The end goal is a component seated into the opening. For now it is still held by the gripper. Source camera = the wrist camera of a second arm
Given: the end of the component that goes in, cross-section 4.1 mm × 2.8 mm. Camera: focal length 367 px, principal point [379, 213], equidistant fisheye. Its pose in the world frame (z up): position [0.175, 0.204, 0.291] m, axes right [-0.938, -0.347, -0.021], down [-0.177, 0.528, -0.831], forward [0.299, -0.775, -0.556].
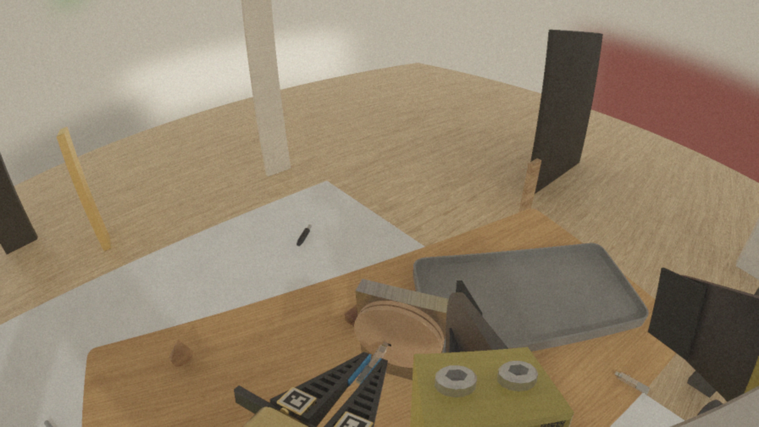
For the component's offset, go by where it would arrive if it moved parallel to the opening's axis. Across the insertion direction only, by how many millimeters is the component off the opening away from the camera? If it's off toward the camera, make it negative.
-2.2 mm

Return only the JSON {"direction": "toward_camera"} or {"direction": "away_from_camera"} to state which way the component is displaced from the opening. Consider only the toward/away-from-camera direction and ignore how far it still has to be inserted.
{"direction": "toward_camera"}

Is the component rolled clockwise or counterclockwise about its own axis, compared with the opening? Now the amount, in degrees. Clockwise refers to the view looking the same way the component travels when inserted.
Can't tell exactly from this view: probably between 74 degrees clockwise and 5 degrees counterclockwise. A closer look or another angle would help.

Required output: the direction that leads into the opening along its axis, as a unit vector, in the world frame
[0.00, -1.00, 0.00]

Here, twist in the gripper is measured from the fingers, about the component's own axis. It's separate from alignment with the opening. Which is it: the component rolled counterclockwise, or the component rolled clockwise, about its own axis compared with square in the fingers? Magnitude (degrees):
Hard to tell from this view: somewhere between 26 degrees clockwise and 53 degrees counterclockwise. I'd look again from closer, or from another side.

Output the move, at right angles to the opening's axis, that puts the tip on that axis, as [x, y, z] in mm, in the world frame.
[-1.6, 0.0, -2.6]

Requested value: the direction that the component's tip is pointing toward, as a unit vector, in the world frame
[-0.08, -0.99, -0.09]

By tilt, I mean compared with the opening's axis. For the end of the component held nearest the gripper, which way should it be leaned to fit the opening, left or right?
right

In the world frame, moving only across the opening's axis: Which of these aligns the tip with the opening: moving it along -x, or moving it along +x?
-x

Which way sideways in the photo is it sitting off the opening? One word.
left

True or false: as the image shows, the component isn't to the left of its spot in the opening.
False

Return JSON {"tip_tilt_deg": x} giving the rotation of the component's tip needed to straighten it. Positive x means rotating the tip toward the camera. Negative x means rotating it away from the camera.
{"tip_tilt_deg": 4}

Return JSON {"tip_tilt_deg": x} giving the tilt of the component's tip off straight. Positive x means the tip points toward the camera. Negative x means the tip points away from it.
{"tip_tilt_deg": -4}
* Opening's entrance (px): [388, 344]
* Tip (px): [385, 343]
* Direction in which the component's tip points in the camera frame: [0.42, -0.44, 0.80]
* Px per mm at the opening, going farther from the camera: 0.7
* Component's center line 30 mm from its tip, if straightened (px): [371, 375]
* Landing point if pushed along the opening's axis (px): [386, 342]
